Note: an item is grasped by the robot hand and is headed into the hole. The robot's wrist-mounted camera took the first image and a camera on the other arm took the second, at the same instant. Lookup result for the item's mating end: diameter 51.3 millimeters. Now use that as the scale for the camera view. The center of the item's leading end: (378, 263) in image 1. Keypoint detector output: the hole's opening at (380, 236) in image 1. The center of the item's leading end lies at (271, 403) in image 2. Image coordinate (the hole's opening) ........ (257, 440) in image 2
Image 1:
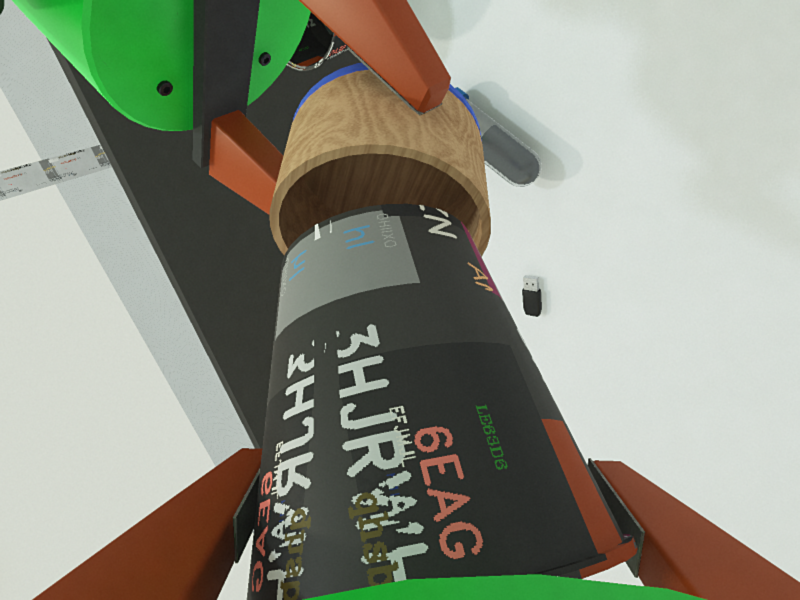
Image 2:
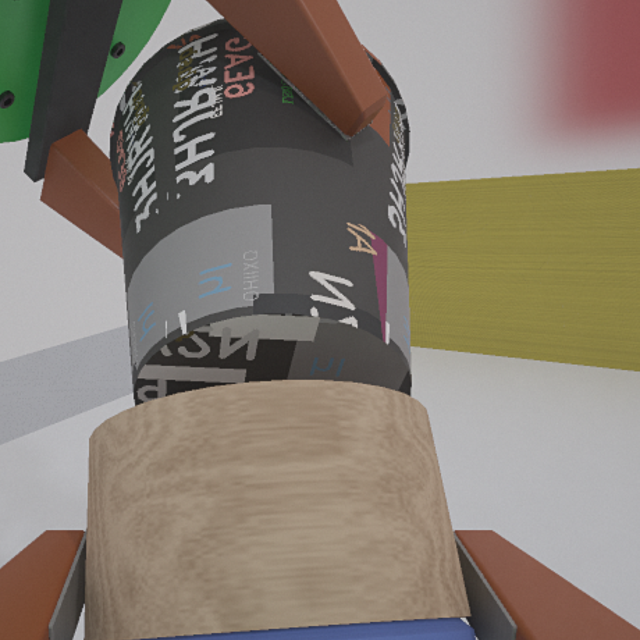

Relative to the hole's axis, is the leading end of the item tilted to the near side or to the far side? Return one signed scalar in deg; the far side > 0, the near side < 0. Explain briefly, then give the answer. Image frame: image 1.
If it were straight, the item would be seen about 51° from end-on
It's seen about 60° from end-on
Its tail end leans 60 - 51 = 9° to the far side, so its leading end points to the near side
Answer: -9
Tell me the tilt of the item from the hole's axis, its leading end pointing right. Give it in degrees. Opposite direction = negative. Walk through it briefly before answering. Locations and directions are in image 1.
Leading end at (378, 263)
50 mm back along its center line: (413, 452)
If it were straight, that would be at (365, 447)
The difference has a component of 49.8 px right
At about 4.57 px/mm, that's 49.8 / 4.57 = 10.9 mm
Its tail end leans asin(10.9 / 50) = 13° that way, so its leading end points left
Answer: -13
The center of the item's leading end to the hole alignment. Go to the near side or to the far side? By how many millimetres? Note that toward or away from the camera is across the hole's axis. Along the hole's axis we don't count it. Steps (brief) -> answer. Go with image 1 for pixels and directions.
Image 1: leading end at (378, 263), hole at (380, 236)
Image 2: leading end at (271, 403), hole at (257, 440)
Let g be the gap along the axis, d the offset away from image 1's camera, and s the offset to the right in image 1
s ≈ 0.0 mm
In image 1 it looks 7.4 mm out along the axis: 0.74 g + 0.67 d = 7.4
In image 2 it looks 6.5 mm out along the axis: 0.96 g - 0.1 d - 0.25 s = 6.5
Solving: g = 7.1 mm, d = 3.2 mm
Answer: Near side, 3.2 mm
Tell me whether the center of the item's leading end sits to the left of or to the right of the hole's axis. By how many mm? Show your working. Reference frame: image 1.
Leading end at (378, 263), hole at (380, 236)
Gap along the axis ≈ 7.0 mm
Pushed straight in, it lands at (379, 244)
Its miss has a component of 0.2 px left
Scale that way ≈ 3.61 px/mm
Offset = 0.2 / 3.61 = 0.1 mm
Answer: Left, 0.1 mm
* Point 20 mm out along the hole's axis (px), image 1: (376, 295)
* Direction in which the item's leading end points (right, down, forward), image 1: [-0.18, -0.88, 0.43]
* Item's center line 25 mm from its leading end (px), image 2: (265, 304)
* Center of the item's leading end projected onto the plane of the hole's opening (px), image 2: (275, 440)
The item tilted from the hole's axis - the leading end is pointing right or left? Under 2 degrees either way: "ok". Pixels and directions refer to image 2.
Left
